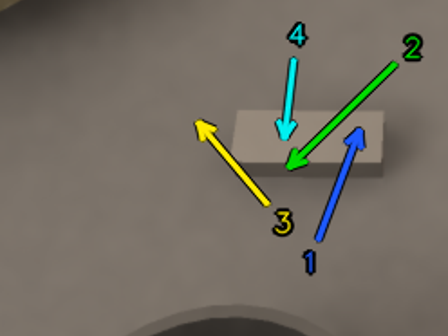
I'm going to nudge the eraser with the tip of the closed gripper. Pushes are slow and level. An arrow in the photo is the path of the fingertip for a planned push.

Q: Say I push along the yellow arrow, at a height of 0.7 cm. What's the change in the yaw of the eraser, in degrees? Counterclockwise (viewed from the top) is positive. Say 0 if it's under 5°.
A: -23
